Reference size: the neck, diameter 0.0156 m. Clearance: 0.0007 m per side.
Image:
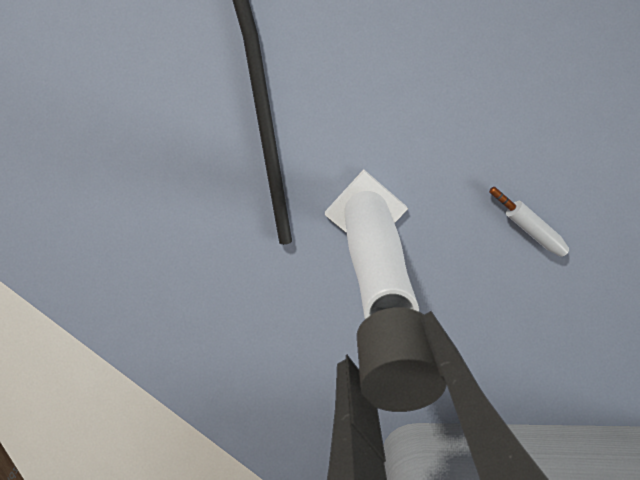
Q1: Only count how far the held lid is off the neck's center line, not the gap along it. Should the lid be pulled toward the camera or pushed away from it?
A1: pushed
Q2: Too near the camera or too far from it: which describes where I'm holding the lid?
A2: Too near the camera.
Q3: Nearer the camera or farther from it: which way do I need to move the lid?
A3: Farther from it.
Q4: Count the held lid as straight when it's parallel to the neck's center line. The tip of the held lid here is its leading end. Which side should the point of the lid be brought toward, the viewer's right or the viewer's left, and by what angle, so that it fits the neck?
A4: The viewer's left, 3°
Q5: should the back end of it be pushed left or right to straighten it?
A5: right
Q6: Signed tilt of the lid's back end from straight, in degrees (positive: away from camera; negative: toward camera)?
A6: +15°
